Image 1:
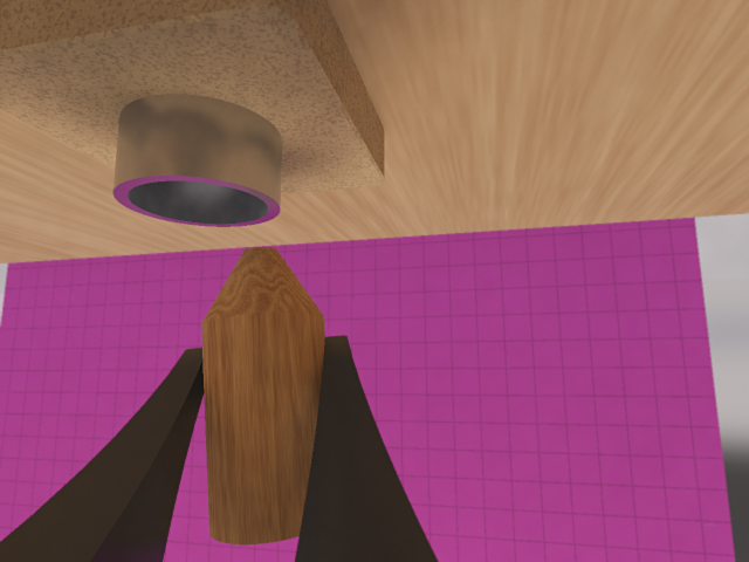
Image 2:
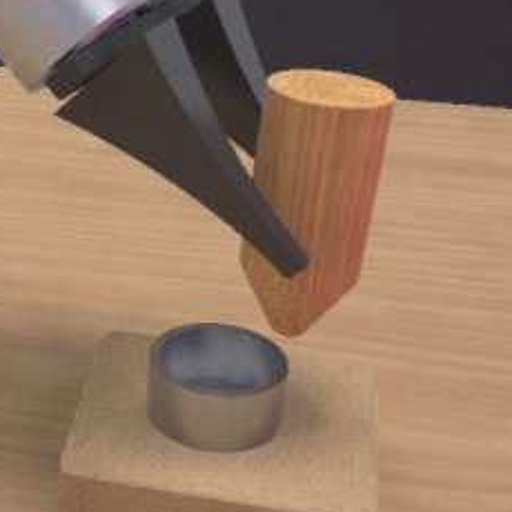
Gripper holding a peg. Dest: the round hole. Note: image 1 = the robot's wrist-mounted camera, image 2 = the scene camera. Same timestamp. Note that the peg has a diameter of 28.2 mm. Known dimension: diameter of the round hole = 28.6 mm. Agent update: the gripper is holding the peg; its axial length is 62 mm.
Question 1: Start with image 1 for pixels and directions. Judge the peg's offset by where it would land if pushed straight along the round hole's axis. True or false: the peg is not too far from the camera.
False
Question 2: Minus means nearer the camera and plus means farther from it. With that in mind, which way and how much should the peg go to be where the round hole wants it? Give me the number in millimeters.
-10 mm
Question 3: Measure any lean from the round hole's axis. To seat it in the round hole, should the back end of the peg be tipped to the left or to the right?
left
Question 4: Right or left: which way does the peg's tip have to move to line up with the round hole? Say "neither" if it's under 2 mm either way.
left
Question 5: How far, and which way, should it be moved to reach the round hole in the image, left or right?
13 mm left
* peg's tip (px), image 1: [260, 250]
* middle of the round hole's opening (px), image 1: [201, 205]
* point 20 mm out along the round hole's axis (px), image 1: [196, 296]
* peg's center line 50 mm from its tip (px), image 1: [272, 463]
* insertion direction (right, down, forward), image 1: [-0.01, -0.99, 0.16]
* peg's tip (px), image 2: [287, 329]
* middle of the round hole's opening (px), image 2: [218, 358]
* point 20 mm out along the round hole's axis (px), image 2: [225, 287]
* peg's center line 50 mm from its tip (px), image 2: [321, 138]
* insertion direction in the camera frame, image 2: [0.01, 0.89, 0.45]
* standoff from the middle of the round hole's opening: 7 mm
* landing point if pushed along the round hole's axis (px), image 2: [284, 353]
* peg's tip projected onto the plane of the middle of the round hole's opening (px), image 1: [261, 223]
